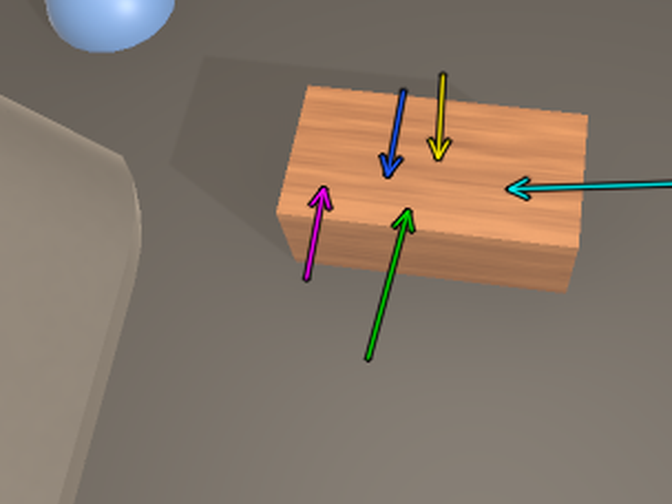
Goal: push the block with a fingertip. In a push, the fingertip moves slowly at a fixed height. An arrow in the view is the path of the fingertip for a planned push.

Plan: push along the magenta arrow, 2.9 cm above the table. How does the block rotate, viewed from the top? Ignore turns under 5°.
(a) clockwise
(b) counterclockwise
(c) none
a
